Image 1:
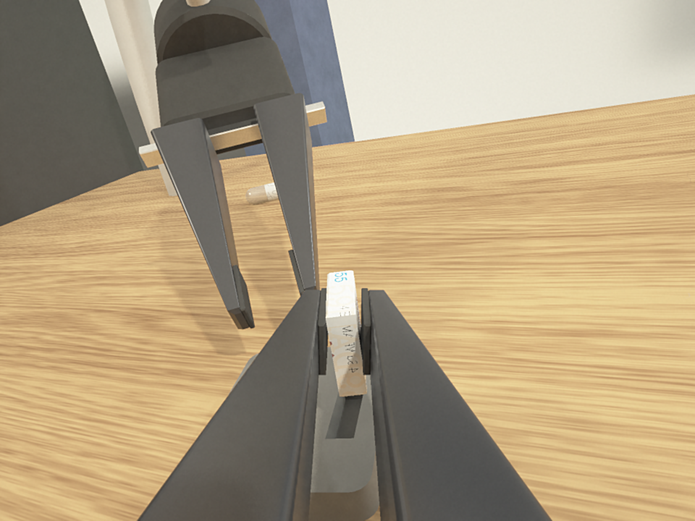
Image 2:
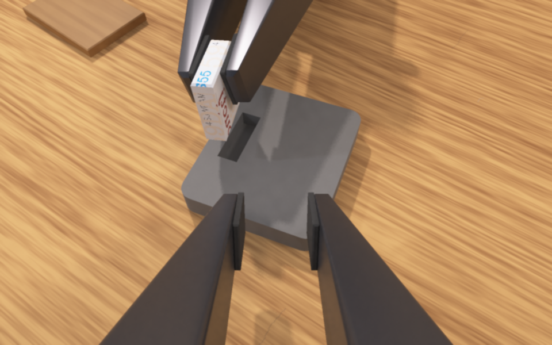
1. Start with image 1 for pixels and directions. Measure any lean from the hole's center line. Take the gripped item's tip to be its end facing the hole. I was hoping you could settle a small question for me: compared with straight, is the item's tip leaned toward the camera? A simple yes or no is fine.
No
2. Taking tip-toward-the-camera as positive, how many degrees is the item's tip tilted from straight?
-3 degrees
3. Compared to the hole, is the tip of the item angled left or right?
Left.
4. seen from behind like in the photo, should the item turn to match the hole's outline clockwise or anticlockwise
clockwise
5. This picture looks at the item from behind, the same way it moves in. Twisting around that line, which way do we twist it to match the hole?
Clockwise.
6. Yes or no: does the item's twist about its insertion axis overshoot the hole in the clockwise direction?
No
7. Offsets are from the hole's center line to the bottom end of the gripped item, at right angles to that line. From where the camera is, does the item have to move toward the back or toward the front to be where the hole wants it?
front
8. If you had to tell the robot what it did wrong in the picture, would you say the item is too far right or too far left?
I'd say it's too far right.
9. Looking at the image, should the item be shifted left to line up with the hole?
Yes
